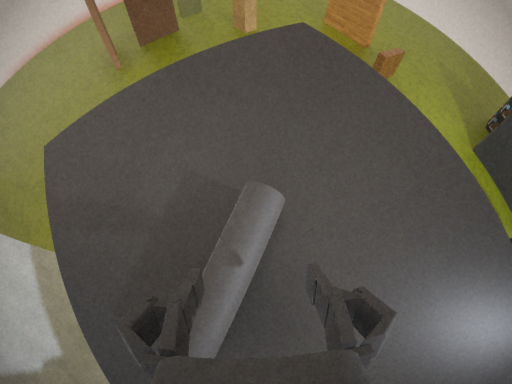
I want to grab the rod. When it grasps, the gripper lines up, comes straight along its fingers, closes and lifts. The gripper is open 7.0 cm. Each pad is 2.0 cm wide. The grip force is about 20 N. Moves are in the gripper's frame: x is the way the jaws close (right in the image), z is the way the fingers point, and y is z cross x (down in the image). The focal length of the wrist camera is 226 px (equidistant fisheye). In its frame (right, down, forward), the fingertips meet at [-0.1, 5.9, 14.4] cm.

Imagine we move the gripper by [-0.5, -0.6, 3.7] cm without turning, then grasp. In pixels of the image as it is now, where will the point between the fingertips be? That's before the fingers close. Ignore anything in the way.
[246, 248]

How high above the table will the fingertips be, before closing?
4.2 cm

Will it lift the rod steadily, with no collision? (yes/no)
no
